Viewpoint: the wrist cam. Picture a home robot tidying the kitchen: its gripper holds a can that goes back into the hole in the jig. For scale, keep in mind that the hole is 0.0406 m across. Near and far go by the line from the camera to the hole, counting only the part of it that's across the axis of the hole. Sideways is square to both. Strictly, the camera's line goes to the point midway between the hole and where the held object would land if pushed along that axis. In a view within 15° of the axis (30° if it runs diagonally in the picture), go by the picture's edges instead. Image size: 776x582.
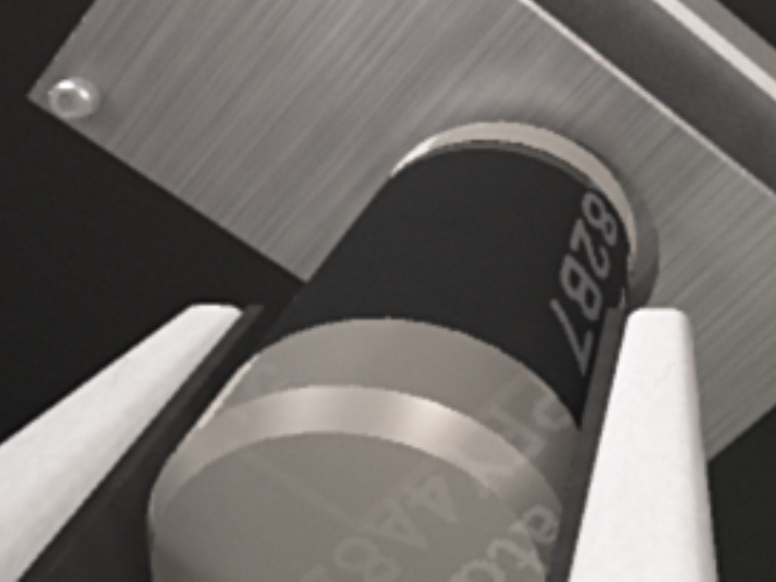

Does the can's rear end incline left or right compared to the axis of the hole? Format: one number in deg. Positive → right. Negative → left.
0
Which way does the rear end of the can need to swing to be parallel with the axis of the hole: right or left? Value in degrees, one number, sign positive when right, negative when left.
0
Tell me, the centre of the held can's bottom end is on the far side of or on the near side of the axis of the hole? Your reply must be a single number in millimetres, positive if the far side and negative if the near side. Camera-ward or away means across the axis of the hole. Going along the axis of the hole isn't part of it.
-3.9
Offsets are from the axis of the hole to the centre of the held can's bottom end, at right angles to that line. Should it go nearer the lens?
No
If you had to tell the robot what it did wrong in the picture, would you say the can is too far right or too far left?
I'd say it's too far left.
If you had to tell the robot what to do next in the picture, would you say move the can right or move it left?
I'd say move it right.
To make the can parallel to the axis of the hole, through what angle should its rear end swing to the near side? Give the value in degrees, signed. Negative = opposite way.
-2
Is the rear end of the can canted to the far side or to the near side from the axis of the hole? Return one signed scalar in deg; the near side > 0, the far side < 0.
2
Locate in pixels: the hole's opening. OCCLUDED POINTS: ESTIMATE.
(517,251)
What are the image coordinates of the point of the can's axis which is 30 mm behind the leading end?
(414,445)
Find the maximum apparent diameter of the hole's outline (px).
288 px
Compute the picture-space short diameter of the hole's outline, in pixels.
236 px
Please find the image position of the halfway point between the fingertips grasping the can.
(446,368)
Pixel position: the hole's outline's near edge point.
(567,136)
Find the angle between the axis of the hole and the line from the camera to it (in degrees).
44 degrees
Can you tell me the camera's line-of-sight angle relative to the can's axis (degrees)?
42 degrees
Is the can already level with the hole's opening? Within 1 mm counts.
Yes
